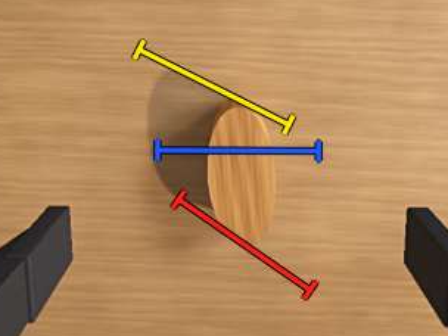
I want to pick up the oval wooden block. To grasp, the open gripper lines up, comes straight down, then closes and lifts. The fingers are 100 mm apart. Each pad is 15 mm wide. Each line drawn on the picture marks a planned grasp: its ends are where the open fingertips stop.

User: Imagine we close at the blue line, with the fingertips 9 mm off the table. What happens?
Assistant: It's held firmly, and lifts cleanly.
